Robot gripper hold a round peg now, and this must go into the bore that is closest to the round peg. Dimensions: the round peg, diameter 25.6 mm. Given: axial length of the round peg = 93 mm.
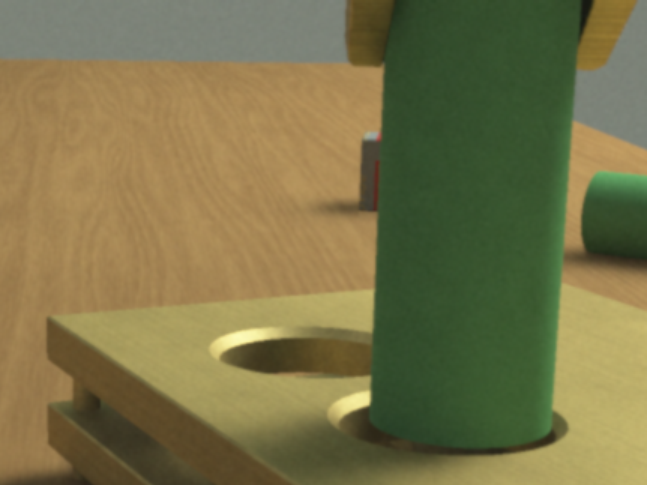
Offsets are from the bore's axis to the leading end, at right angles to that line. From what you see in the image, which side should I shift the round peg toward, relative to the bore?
The left
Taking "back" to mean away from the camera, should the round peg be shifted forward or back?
back
